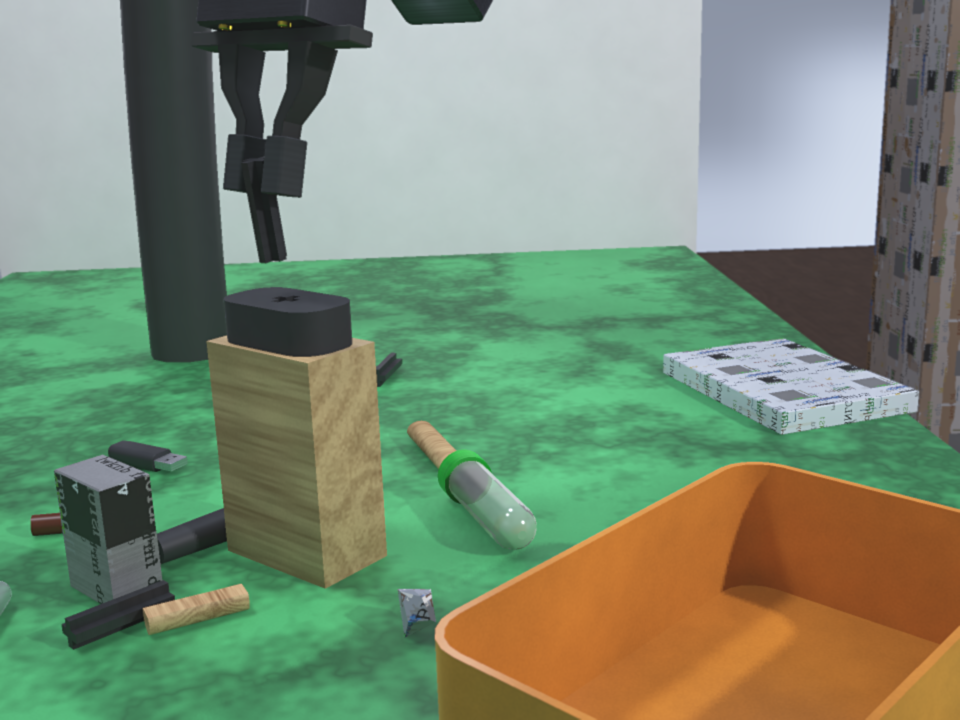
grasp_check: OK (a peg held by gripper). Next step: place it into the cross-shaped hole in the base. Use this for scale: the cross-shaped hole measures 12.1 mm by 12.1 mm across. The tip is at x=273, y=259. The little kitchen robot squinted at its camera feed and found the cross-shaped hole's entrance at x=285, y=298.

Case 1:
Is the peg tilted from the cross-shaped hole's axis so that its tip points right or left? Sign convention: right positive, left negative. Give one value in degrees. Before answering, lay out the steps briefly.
Tip at x=273, y=259
30 mm back along its center line: x=260, y=186
If it were straight, that would be at x=267, y=184
The difference has a component of 6.9 px left
At about 2.57 px/mm, that's 6.9 / 2.57 = 2.7 mm
Its tail end leans asin(2.7 / 30) = 5° that way, so its tip points right
=> +5
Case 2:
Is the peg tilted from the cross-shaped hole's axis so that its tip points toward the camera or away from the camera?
Away
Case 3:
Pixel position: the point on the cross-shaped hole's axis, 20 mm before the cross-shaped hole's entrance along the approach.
x=281, y=250
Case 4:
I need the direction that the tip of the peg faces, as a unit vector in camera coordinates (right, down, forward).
[0.11, 0.93, 0.34]
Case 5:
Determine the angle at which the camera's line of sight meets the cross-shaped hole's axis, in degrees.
78
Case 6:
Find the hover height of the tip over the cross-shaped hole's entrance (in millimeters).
16.3
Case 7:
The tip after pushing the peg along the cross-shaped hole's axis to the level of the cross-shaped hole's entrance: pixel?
x=276, y=298
